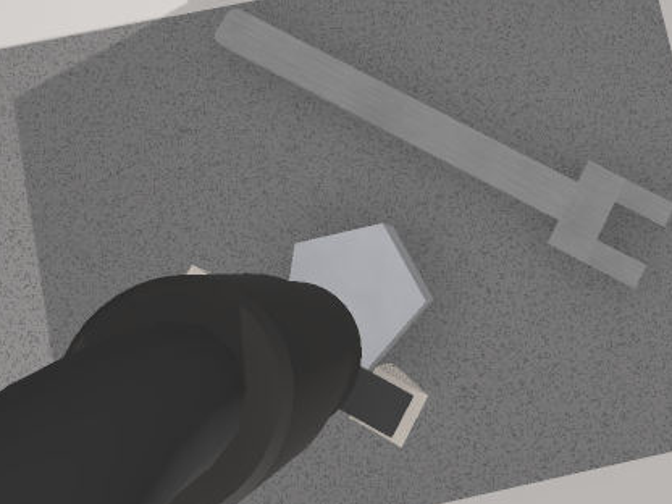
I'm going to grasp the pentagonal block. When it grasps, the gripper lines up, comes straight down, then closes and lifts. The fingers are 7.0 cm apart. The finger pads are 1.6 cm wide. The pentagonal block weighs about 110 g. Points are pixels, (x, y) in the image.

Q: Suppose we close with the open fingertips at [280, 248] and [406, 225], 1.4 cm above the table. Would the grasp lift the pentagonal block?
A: Yes.
